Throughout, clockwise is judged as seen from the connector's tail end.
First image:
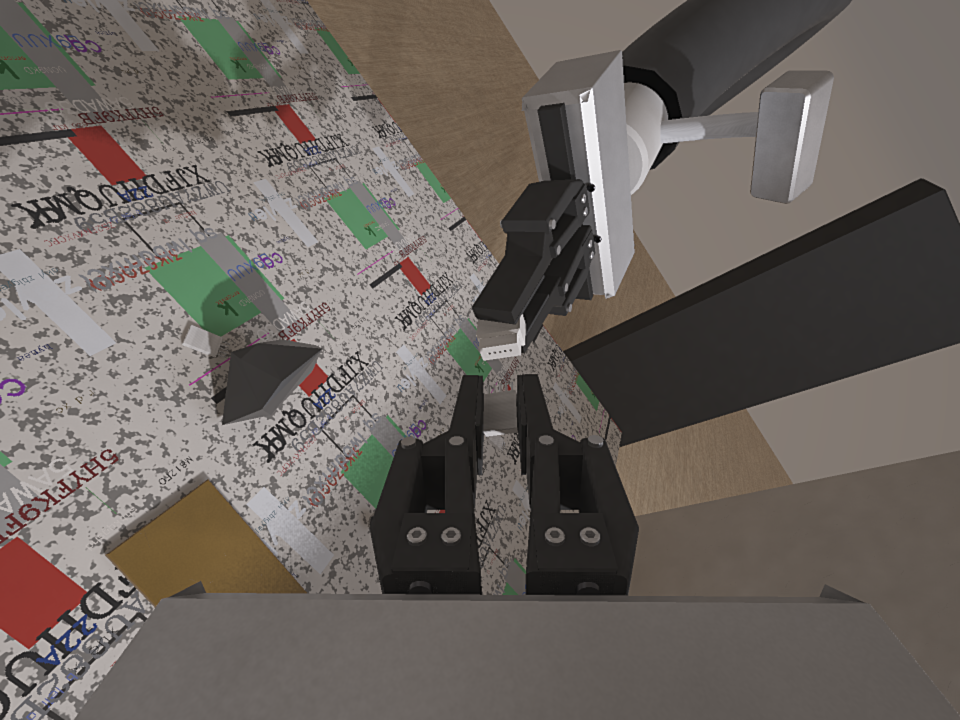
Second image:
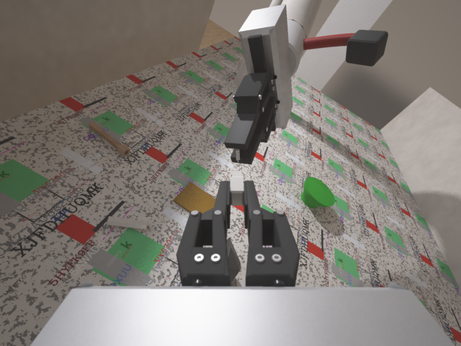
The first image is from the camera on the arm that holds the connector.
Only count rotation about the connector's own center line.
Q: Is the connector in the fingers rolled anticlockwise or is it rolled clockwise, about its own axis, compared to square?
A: anticlockwise
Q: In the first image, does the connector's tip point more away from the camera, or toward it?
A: away
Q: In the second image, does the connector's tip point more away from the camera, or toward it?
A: toward
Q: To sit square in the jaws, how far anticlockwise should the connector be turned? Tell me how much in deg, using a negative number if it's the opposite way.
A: -12
